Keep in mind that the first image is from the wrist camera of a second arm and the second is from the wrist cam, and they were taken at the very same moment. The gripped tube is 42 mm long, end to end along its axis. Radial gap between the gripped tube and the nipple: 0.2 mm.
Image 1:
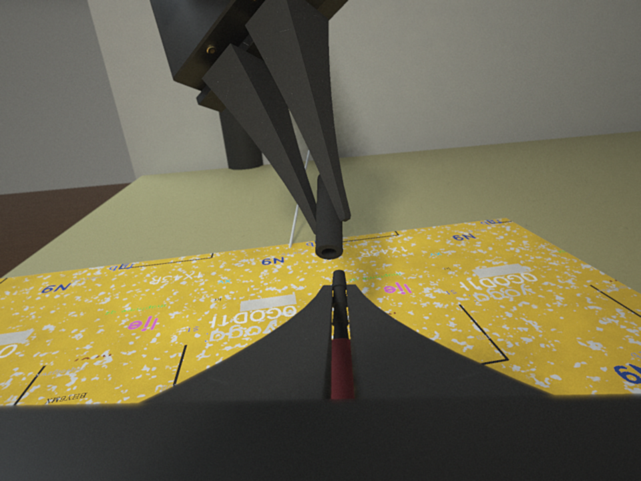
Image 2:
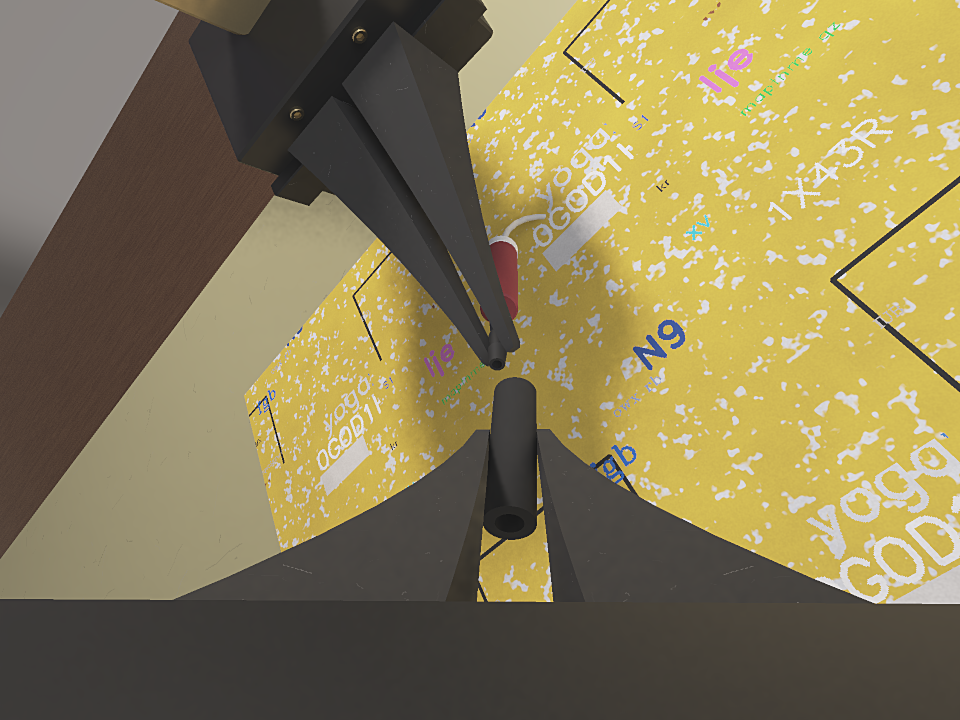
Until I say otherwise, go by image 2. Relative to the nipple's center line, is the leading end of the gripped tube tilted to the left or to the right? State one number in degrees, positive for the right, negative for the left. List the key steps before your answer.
Leading end at x=515, y=392
30 mm back along its center line: x=511, y=478
If it were straight, that would be at x=515, y=480
The difference has a component of 4.2 px to the left
At about 4.38 px/mm, that's 4.2 / 4.38 = 1.0 mm
Its back end leans asin(1.0 / 30) = 2° that way, so its leading end points to the right
=> 2
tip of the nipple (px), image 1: x=338, y=272
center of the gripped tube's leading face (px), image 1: x=329, y=252
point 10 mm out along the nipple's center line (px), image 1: x=338, y=251
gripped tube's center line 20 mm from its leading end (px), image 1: x=329, y=215
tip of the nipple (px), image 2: x=497, y=364
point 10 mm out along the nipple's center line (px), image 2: x=496, y=387
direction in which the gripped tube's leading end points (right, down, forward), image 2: [0.06, -0.60, 0.80]
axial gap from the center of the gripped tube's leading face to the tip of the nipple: 12.2 mm
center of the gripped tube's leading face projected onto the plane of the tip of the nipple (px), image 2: x=515, y=364
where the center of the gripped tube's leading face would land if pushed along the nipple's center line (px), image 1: x=329, y=278
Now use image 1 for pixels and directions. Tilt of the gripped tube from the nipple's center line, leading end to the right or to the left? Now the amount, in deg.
left, 1°
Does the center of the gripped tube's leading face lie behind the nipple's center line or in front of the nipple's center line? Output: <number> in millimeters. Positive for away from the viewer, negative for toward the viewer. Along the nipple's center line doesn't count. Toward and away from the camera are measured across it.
3.6
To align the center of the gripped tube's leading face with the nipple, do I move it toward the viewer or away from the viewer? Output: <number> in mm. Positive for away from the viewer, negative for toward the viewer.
-3.6
